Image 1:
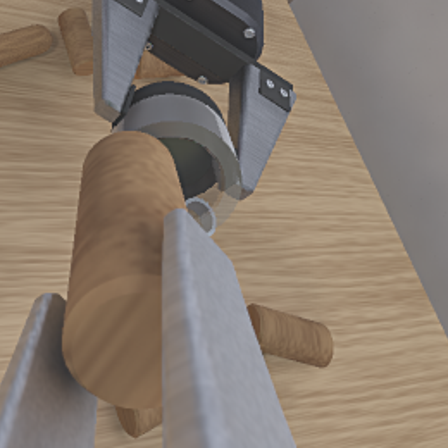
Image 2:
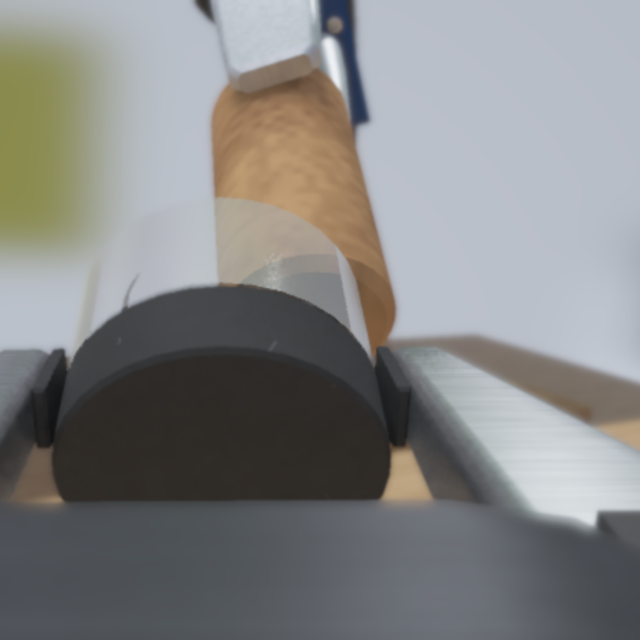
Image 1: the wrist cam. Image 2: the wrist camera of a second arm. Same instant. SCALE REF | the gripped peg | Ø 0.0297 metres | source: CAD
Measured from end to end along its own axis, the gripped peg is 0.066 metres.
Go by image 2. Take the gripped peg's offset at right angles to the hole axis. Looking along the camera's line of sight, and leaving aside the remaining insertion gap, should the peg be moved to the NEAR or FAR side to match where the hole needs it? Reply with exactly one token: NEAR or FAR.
NEAR

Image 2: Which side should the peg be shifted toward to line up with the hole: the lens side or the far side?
the lens side

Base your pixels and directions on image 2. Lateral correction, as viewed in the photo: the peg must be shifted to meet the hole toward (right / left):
Left

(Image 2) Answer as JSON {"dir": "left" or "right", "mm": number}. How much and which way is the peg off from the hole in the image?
{"dir": "right", "mm": 14}

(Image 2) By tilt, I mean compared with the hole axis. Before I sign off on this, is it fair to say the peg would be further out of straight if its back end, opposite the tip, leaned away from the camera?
No
